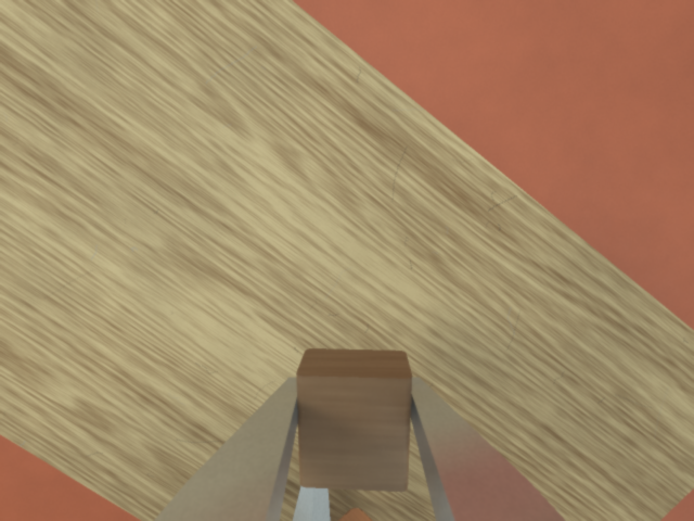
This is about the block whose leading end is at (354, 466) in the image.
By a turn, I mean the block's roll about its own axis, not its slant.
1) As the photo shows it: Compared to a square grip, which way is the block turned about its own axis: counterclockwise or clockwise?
clockwise
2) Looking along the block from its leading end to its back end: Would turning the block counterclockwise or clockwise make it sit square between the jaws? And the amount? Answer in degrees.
clockwise, 3.0 deg
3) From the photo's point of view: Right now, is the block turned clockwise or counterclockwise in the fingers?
clockwise
